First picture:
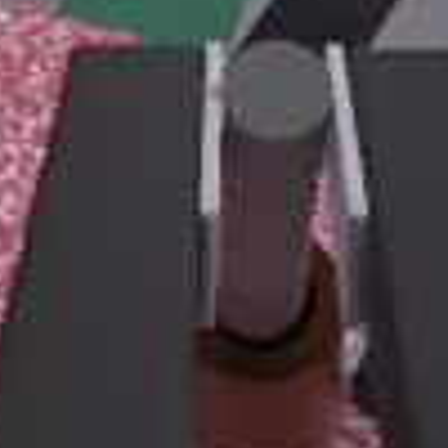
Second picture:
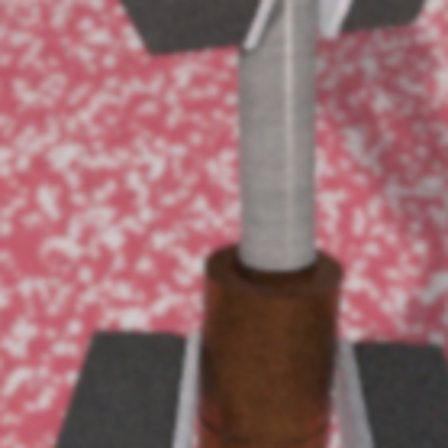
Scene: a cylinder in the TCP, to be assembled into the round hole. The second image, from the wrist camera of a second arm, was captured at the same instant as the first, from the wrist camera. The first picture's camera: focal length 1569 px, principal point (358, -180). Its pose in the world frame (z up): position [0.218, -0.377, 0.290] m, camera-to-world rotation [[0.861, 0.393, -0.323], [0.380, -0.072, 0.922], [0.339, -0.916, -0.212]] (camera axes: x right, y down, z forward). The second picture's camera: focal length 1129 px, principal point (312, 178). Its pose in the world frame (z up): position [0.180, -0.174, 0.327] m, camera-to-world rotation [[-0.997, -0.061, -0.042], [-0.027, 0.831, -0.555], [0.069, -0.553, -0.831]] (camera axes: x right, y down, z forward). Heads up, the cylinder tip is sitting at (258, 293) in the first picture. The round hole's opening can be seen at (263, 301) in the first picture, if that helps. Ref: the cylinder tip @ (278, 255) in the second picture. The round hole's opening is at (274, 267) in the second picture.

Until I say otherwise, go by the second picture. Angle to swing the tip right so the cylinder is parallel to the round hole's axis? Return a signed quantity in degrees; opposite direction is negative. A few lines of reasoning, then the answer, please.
Tip at (278, 255)
20 mm back along its center line: (276, 88)
If it were straight, that would be at (289, 90)
The difference has a component of 12.8 px left
At about 8.88 px/mm, that's 12.8 / 8.88 = 1.4 mm
Its back end leans asin(1.4 / 20) = 4° that way, so its tip points right
So: -4
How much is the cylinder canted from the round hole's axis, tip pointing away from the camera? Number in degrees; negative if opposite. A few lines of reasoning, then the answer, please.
Tip at (278, 255)
20 mm back along its center line: (276, 88)
If it were straight, that would be at (289, 90)
The difference has a component of 1.7 px away from the camera
At about 2.35 px/mm, that's 1.7 / 2.35 = 0.7 mm
Its back end leans asin(0.7 / 20) = 2° that way, so its tip points toward the camera
So: -2
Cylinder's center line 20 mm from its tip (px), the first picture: (266, 202)
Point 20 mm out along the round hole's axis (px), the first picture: (263, 196)
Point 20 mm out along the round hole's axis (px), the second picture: (284, 104)
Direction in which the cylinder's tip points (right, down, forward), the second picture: [0.00, 0.95, 0.30]
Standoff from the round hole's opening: 1.5 mm
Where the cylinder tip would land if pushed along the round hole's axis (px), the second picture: (277, 266)
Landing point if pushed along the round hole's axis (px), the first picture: (258, 300)
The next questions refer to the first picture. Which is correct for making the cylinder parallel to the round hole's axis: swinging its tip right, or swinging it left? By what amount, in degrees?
2° right
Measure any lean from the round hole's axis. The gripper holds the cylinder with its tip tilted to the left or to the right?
The tip is tilted to the left.
